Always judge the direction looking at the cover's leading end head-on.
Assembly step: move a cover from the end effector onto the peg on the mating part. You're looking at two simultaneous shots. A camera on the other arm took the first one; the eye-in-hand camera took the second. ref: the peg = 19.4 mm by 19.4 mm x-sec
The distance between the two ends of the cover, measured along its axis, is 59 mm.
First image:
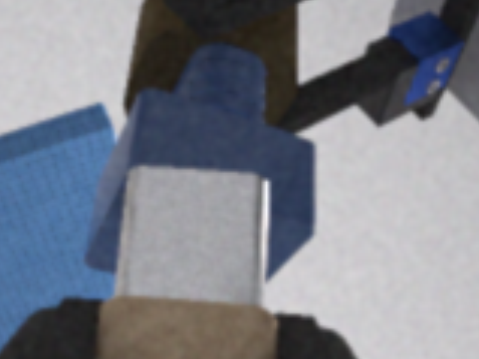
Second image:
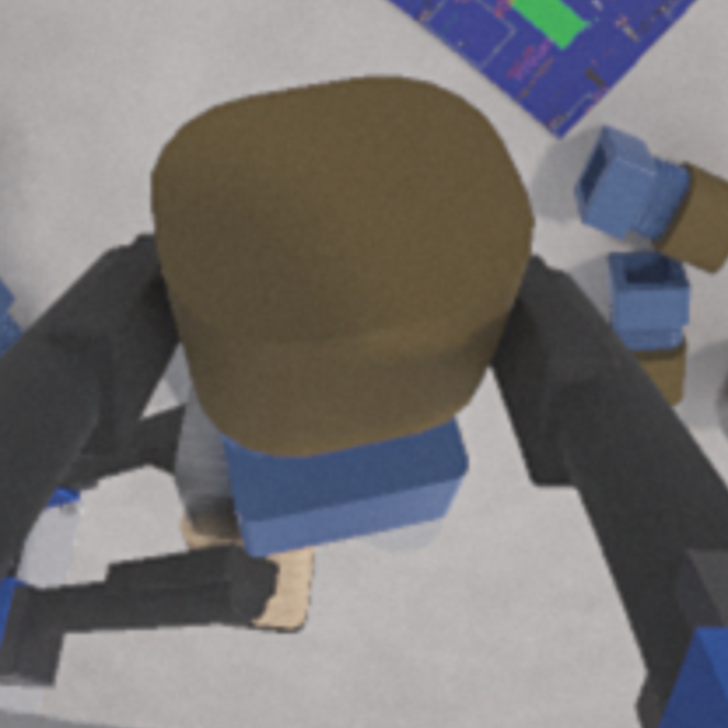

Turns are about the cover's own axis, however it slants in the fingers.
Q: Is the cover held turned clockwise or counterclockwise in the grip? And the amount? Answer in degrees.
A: Clockwise, 16 deg
